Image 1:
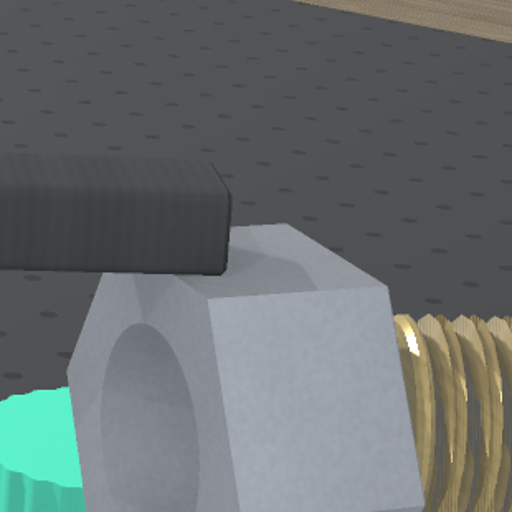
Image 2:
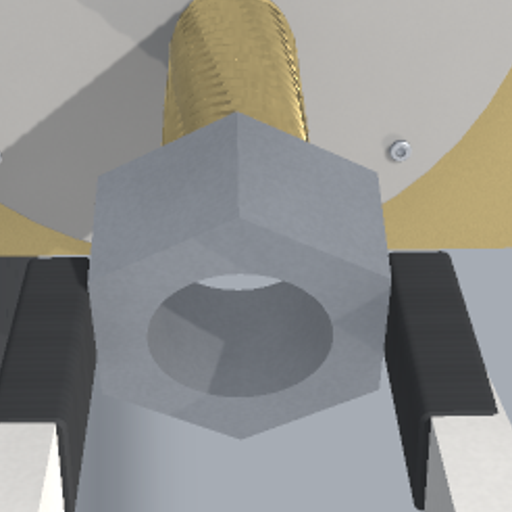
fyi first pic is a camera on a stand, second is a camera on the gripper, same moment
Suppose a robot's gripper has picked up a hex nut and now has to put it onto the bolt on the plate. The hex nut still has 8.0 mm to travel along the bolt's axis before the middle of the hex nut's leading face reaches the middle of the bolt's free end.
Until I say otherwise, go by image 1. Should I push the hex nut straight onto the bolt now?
Not yet. Swing the hex nut's back end 6 deg up in the image and 15 deg away from the camera, pivoting on its leading end. Move the hex nut 1 mm up in the image and 2 mm away from the camera. Then guide it straight on.
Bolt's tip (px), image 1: (391,421)
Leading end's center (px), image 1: (322,425)
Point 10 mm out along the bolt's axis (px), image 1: (300,419)
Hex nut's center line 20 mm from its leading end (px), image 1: (151,442)
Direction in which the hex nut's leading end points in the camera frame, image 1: [0.92, -0.03, 0.39]
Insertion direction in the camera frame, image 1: [0.99, 0.04, 0.13]
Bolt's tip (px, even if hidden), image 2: (236,193)
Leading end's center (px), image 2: (238,231)
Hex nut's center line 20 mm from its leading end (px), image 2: (240,336)
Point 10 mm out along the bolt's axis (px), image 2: (237,225)
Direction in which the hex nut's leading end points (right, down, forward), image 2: [-0.01, -0.71, 0.70]
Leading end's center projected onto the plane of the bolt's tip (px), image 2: (237,205)
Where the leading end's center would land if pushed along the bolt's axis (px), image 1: (395,427)

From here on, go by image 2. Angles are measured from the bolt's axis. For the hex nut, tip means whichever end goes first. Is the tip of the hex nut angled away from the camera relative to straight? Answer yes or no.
no
